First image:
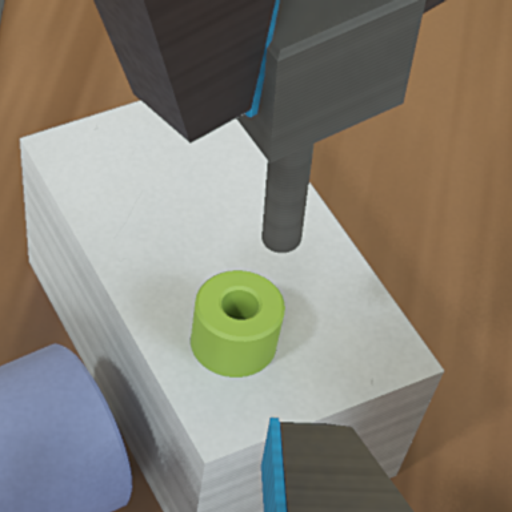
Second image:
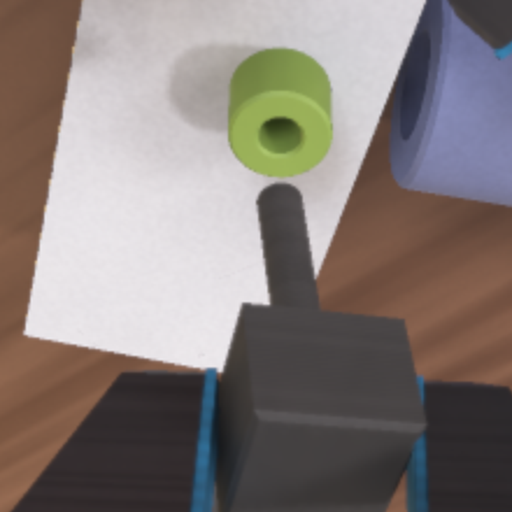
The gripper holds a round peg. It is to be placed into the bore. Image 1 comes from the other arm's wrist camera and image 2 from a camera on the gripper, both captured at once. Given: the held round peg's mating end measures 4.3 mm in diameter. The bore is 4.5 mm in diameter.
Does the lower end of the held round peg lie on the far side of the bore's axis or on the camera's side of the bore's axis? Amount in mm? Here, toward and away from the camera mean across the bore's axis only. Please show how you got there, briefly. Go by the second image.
The second image: tip at [279, 199], bore at [280, 137]
The first image: tip at [281, 238], bore at [240, 302]
Let g be the gap along the axis, d the offset away from the second image's camera, and s the offset to the right in the second image
s ≈ -0.1 mm
In the second image it looks 5.5 mm out along the axis: 0.6 g + 0.8 d = 5.5
In the first image it looks 3.1 mm across the axis (right is positive): -0.77 d - 0.64 s = 3.1
Solving: g = 14.4 mm, d = -3.9 mm
Final answer: Camera's side, 3.9 mm
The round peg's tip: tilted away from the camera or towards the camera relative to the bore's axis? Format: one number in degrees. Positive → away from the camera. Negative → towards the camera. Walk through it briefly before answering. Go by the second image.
If it were straight, the round peg would be seen about 39° from end-on
It's seen about 40° from end-on
Its back end leans 40 - 39 = 1° away from the camera, so its tip points towards the camera
Final answer: -1
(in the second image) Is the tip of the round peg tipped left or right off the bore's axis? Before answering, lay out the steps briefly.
Tip at [279, 199]
30 mm back along its center line: [315, 447]
If it were straight, that would be at [278, 446]
The difference has a component of 37.2 px right
At about 12.75 px/mm, that's 37.2 / 12.75 = 2.9 mm
Its back end leans asin(2.9 / 30) = 6° that way, so its tip points left
Final answer: Left
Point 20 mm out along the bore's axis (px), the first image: [262, 178]
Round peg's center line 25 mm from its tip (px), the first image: [300, 52]
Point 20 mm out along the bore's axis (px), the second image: [279, 272]
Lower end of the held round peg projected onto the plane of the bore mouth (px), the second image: [279, 104]
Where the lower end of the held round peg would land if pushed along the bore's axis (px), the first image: [263, 323]
